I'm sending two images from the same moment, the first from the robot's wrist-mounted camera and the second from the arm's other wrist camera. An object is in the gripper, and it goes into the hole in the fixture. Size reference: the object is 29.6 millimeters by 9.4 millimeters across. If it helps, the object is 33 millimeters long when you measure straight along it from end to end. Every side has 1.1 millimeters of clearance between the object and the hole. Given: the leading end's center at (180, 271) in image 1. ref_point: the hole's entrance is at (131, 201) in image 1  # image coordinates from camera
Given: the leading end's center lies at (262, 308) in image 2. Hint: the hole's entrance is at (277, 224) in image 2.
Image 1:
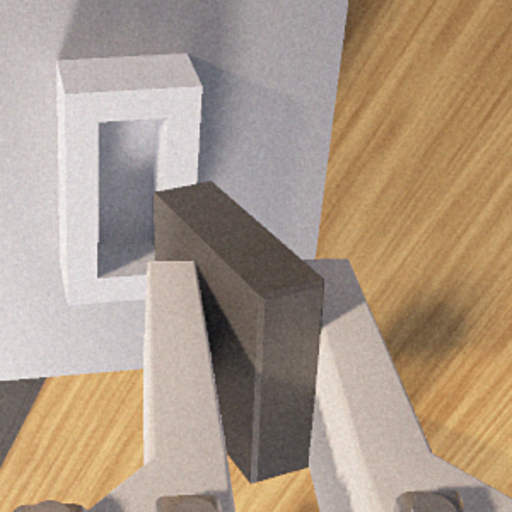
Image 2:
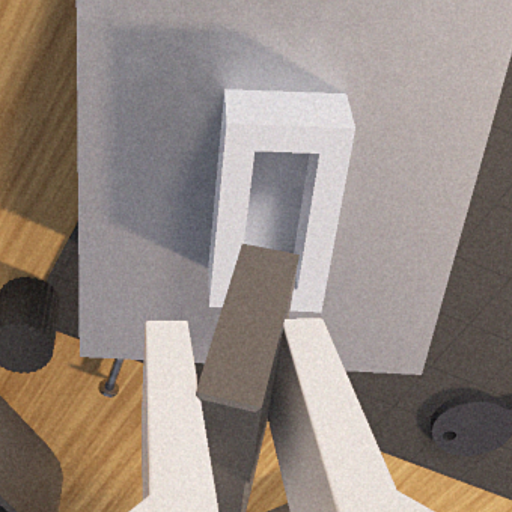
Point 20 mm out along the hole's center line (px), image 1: (151, 269)
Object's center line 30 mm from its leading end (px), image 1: (276, 374)
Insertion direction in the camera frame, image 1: [-0.12, -0.53, 0.84]
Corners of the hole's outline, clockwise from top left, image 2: (254, 150), (319, 153), (297, 290), (238, 287)
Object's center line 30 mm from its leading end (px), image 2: (225, 446)
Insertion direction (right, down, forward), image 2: [0.08, -0.61, 0.79]
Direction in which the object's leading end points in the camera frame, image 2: [0.31, -0.67, 0.68]
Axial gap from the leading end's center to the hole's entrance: 23.3 mm
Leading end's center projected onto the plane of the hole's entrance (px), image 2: (255, 229)
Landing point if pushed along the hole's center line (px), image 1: (154, 192)

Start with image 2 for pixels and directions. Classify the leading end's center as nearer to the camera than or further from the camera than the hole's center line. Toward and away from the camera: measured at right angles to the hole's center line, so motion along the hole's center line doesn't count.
Further

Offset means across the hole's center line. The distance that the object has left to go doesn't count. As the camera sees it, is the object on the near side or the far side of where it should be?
the far side

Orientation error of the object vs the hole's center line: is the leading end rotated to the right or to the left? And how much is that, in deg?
Right, 15°

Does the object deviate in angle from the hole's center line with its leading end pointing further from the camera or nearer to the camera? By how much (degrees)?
Nearer, 4°
